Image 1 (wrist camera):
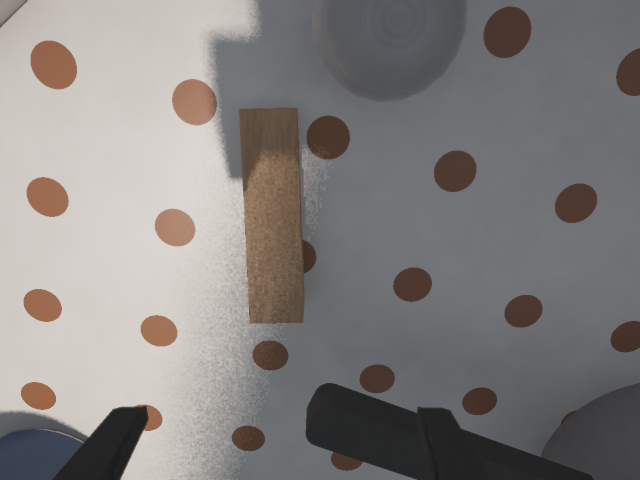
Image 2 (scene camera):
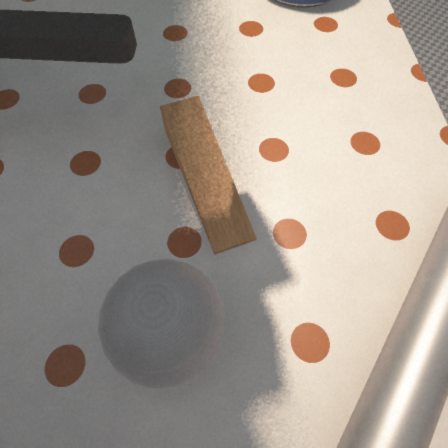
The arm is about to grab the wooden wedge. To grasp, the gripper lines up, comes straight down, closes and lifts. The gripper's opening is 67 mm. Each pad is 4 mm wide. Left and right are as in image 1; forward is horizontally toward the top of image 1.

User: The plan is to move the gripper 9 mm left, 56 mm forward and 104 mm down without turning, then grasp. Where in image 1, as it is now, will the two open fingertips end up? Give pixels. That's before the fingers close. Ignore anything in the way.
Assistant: (194, 123) and (358, 123)

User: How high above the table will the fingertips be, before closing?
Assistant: 8 mm

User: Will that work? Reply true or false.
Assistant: false

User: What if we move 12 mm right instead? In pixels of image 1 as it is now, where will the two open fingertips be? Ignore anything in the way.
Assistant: (197, 412) and (466, 413)

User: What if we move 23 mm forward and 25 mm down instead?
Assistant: (167, 283) and (406, 283)

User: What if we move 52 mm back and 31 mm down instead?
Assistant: (198, 467) and (389, 468)

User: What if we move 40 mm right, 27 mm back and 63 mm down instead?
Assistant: (313, 352) and (484, 352)

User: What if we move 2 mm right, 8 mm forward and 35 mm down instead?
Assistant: (190, 312) and (405, 313)

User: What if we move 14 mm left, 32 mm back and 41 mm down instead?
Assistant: (160, 401) and (349, 402)
